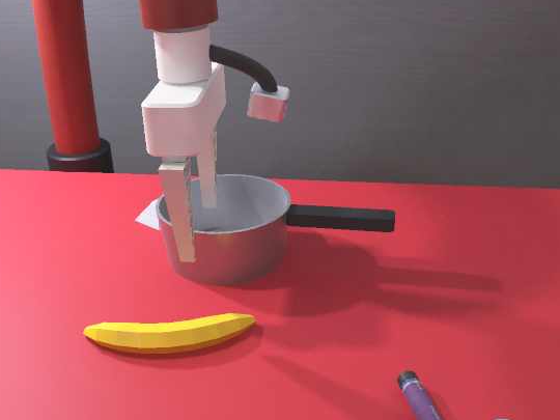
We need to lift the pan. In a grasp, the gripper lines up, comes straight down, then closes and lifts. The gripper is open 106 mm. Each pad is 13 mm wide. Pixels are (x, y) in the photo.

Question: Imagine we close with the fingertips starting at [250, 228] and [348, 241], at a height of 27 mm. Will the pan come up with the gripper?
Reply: No.
